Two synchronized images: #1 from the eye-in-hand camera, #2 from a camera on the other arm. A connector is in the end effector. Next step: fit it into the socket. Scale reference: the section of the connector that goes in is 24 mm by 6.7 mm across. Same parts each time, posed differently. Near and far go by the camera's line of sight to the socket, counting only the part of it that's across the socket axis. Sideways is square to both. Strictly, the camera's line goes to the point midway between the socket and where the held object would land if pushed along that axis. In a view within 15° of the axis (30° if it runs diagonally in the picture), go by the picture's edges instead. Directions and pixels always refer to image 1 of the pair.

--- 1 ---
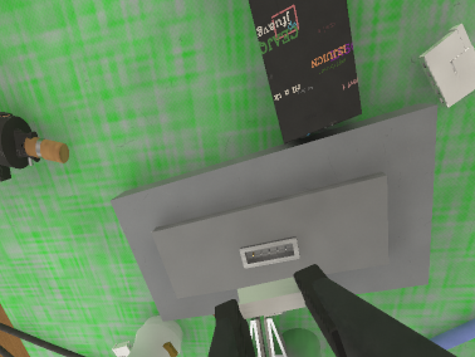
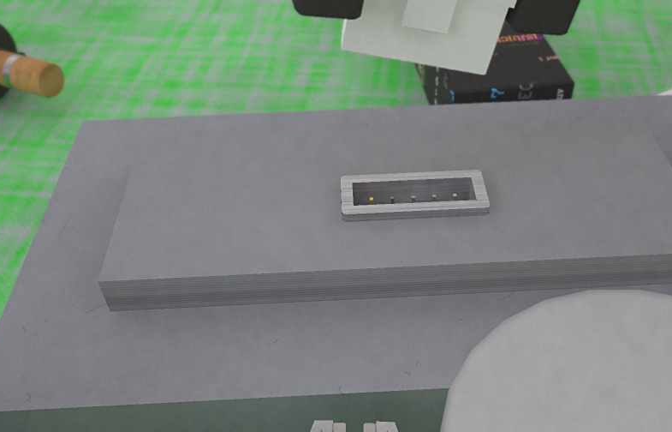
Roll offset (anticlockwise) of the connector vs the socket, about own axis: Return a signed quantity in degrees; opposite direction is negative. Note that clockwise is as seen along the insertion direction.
-3
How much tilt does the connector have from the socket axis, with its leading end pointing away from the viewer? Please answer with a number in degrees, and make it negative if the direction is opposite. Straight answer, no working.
4

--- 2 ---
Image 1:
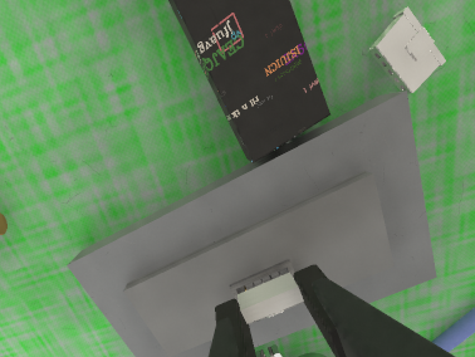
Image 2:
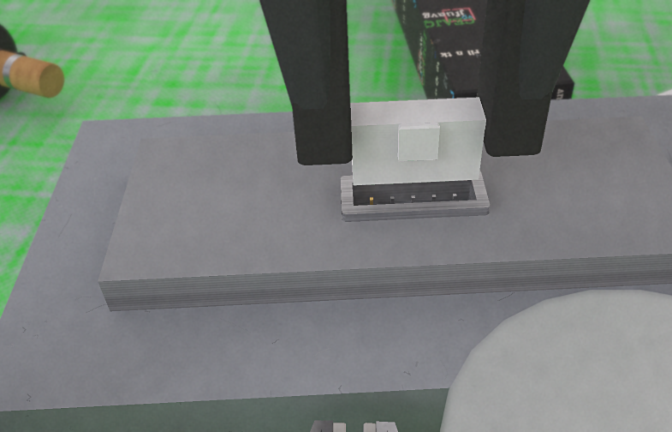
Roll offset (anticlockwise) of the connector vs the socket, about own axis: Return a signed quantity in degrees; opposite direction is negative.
0
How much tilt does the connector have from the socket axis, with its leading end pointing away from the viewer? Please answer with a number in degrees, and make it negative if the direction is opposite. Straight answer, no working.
0
